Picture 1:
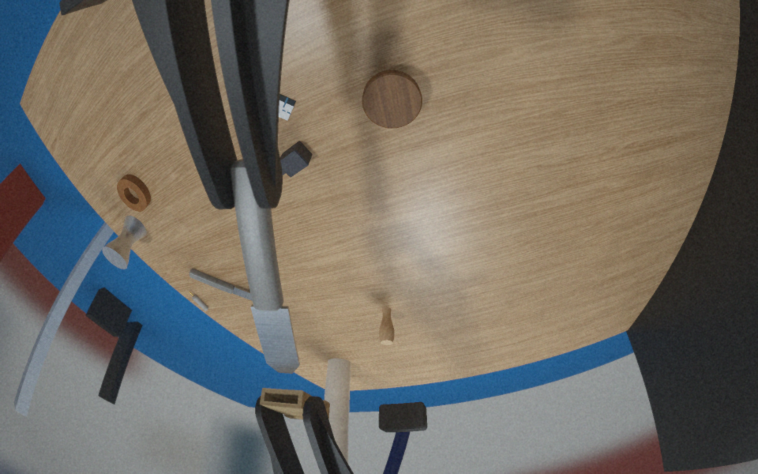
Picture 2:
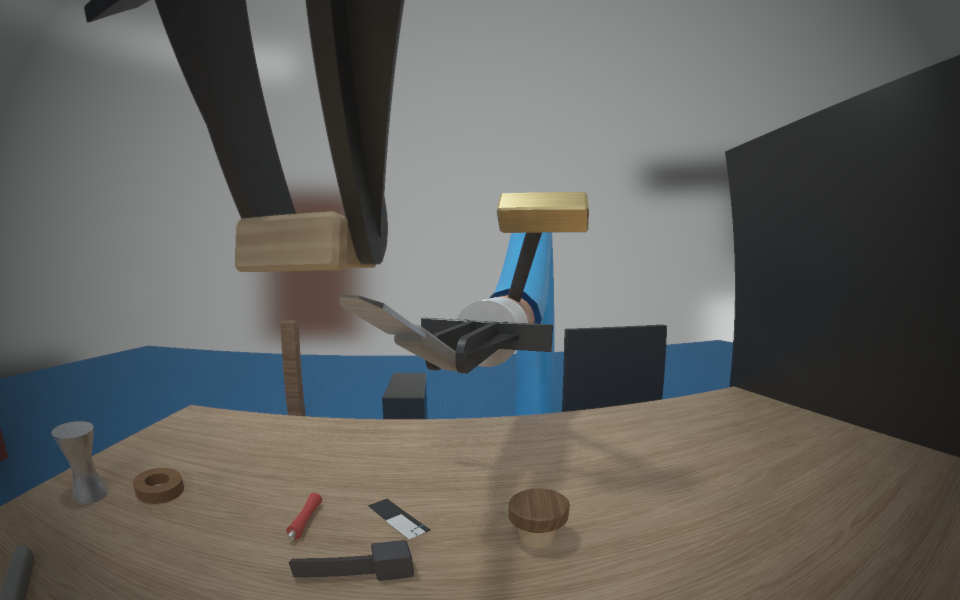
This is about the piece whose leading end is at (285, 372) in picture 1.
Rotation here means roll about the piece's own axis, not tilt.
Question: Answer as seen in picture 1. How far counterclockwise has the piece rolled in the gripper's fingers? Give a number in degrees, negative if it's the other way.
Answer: 1.3
